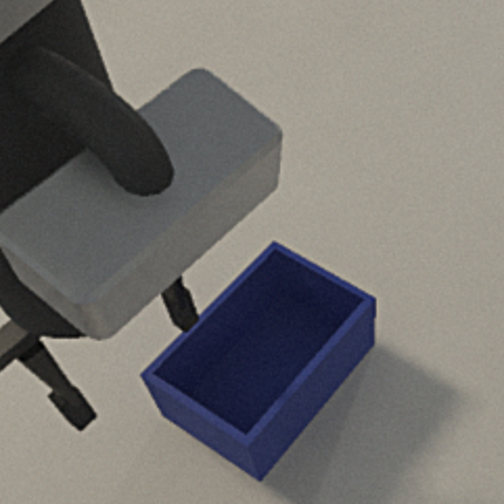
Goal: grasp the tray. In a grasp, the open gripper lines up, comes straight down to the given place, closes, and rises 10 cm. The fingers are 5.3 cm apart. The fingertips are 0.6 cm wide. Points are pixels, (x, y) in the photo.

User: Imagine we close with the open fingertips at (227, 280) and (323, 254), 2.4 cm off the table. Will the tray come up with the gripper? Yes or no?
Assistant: No
